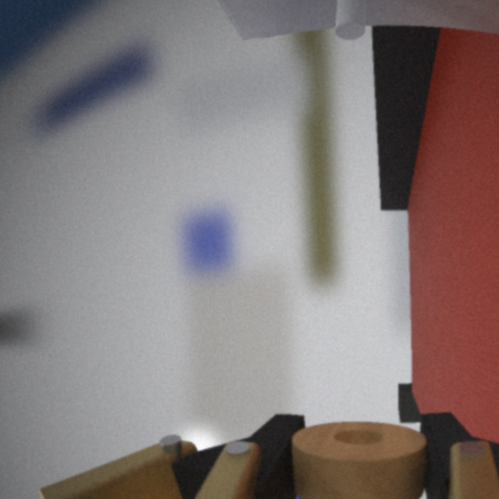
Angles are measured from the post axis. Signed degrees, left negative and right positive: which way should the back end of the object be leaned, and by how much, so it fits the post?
+4°
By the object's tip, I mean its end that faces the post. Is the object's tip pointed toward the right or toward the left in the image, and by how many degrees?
Toward the right, 4°
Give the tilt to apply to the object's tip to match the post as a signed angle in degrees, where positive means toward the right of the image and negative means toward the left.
-4°
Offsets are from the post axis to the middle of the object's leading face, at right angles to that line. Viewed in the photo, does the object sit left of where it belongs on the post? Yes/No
No
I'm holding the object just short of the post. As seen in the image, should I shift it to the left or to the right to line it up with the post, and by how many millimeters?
To the left, 1 mm
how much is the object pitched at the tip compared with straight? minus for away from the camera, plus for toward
-11°
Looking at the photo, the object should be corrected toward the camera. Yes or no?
No
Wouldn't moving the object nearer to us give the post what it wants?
No
